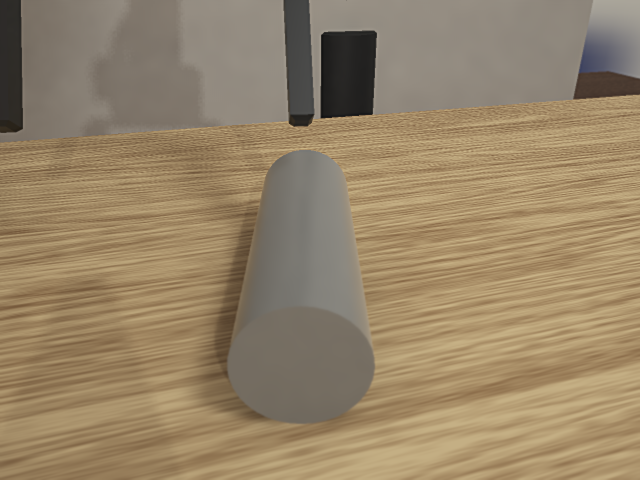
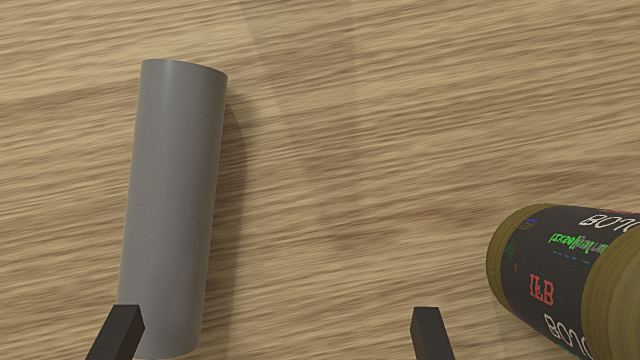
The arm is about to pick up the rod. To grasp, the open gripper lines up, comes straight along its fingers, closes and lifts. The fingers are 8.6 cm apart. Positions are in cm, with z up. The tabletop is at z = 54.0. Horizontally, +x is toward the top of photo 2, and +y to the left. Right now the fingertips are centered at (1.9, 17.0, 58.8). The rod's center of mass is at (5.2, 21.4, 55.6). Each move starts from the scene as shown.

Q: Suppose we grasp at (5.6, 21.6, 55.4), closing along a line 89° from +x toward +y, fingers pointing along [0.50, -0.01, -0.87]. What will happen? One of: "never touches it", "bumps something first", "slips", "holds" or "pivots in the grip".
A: holds

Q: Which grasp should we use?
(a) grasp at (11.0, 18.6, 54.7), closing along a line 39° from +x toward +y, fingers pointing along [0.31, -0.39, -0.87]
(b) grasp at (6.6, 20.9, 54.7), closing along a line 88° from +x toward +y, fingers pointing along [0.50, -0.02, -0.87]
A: (b)

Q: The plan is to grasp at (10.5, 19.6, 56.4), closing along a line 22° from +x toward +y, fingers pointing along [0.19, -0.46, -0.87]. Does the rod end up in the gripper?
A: No.

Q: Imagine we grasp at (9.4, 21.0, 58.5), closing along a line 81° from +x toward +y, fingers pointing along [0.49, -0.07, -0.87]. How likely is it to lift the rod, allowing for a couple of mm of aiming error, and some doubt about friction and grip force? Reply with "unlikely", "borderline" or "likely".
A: unlikely

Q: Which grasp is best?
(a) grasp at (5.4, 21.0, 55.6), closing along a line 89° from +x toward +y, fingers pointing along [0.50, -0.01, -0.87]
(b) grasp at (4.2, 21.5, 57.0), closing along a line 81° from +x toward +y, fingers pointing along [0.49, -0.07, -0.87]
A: (a)

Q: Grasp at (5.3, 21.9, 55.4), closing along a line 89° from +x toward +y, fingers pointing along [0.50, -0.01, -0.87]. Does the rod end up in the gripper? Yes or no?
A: Yes

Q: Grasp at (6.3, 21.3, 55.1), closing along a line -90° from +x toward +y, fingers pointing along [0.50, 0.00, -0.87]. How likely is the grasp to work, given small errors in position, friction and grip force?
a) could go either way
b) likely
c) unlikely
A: b
